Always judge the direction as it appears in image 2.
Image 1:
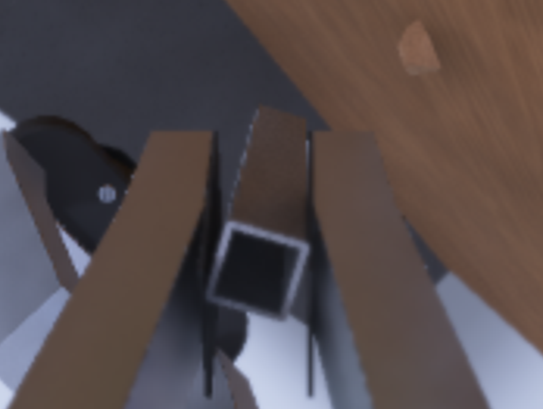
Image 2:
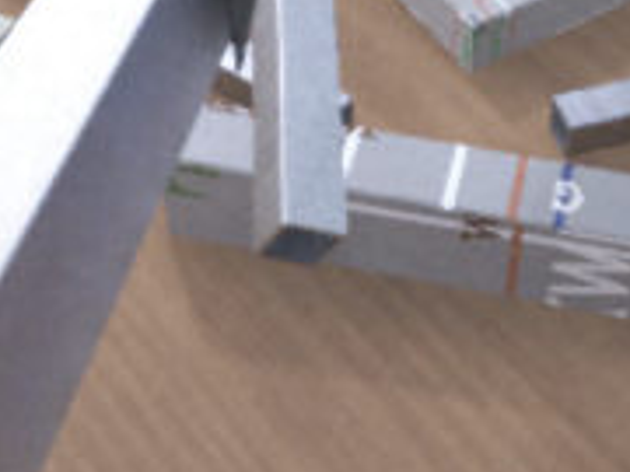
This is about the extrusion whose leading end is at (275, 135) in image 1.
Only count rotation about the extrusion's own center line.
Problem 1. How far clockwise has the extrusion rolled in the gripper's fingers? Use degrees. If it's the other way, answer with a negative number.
-17
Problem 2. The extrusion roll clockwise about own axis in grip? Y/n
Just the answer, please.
No
